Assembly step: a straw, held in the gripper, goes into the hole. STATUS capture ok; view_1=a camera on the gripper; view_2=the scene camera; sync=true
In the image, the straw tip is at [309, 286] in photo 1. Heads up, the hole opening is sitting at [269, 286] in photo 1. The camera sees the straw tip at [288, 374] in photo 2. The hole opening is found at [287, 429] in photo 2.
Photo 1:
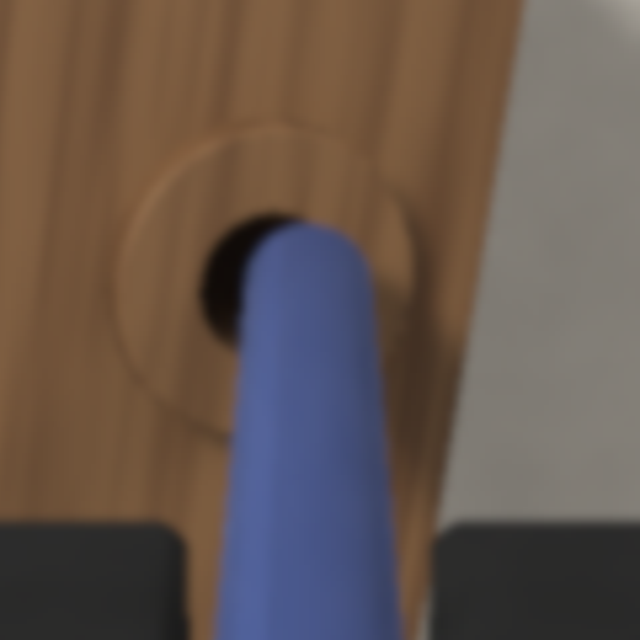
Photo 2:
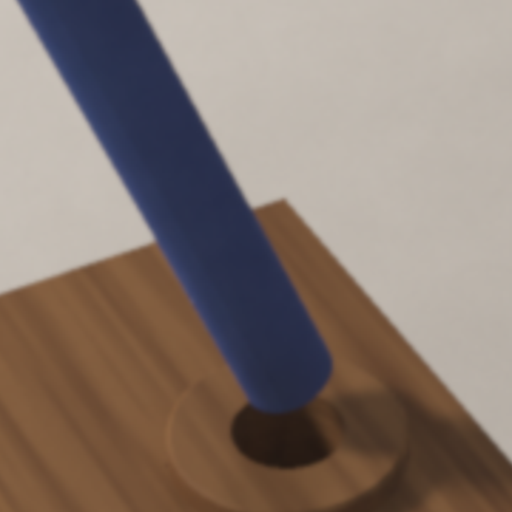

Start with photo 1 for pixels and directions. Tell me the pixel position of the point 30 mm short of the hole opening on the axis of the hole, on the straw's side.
[426, 392]
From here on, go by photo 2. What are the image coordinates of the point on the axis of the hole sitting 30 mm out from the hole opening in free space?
[286, 183]
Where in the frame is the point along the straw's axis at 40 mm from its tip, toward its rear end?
[134, 101]
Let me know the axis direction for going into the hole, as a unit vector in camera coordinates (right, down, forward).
[-0.03, 0.84, 0.54]
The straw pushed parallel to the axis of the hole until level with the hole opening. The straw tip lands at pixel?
[288, 418]
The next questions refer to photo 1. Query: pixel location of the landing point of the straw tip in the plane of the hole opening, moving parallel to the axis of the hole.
[281, 268]
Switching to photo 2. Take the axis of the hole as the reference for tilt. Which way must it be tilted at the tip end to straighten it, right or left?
left
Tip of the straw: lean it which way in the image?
Left
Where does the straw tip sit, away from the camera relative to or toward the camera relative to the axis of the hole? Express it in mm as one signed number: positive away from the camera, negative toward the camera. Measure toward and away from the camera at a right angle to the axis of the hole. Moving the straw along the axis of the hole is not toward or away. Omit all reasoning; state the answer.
+1.6
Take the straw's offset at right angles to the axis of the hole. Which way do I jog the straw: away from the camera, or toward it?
toward
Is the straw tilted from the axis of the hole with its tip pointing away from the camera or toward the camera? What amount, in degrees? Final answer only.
Away, 9°
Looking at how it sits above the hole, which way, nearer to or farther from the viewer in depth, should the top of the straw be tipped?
Away from the viewer
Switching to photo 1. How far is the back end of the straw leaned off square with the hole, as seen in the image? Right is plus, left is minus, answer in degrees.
-21°
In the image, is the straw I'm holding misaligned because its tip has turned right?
Yes
